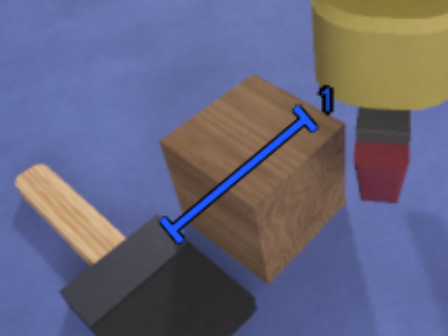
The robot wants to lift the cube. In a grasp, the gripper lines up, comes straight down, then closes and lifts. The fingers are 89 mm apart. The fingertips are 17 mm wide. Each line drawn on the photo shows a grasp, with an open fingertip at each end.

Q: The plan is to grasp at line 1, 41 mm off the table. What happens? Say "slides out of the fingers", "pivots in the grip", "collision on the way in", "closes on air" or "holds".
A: holds
